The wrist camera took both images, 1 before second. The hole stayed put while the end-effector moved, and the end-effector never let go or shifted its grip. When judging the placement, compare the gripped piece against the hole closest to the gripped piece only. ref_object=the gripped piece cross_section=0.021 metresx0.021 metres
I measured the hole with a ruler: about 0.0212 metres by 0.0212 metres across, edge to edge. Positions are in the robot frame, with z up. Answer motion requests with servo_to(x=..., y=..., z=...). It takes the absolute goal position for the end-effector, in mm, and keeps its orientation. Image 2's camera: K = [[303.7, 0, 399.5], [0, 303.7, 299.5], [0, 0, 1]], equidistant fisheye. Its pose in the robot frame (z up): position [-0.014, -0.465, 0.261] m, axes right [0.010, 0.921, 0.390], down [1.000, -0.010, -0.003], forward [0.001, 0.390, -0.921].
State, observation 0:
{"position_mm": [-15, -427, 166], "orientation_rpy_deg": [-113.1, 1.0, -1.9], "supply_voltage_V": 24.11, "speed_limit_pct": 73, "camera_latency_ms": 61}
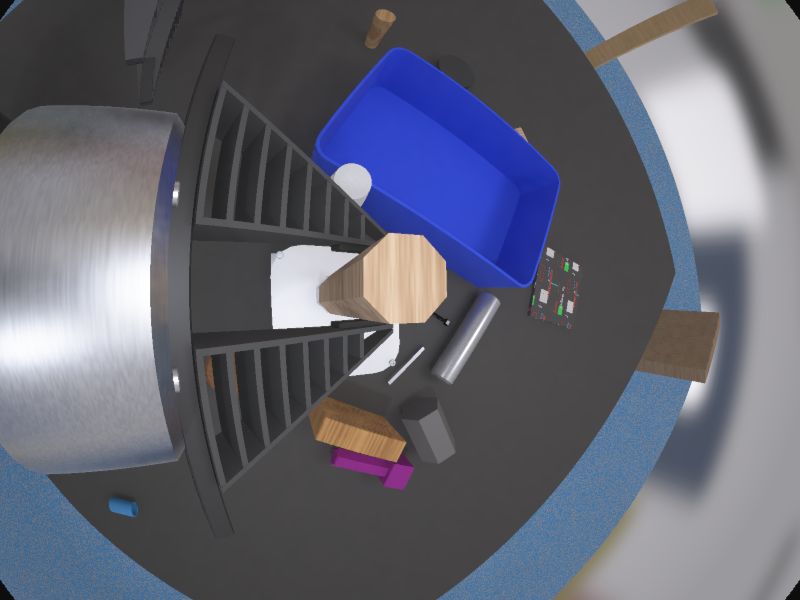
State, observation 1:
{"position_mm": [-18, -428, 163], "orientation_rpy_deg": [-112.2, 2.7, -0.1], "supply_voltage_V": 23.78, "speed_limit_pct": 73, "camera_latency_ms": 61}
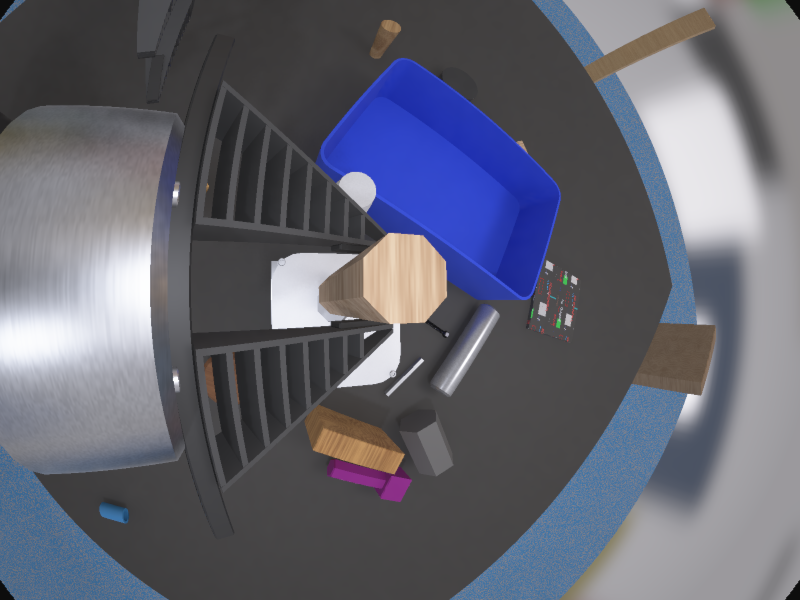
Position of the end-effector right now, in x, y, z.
[-18, -428, 163]
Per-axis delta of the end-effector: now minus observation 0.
[-3, -1, -3]
